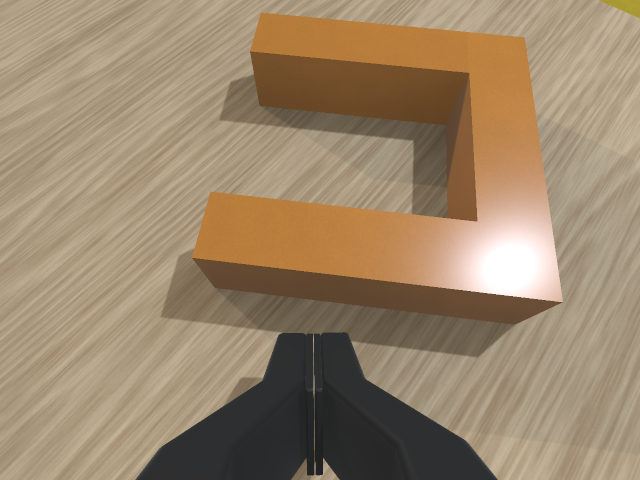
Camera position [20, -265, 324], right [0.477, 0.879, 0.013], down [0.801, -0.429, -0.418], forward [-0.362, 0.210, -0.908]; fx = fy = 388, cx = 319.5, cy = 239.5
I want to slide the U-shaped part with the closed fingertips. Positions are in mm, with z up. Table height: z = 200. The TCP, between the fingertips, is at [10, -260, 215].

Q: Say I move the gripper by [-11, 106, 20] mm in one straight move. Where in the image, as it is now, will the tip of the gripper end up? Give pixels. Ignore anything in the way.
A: [619, 143]

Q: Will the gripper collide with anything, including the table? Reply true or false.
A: true

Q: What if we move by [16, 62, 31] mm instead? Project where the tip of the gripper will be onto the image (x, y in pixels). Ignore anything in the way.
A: [604, 276]
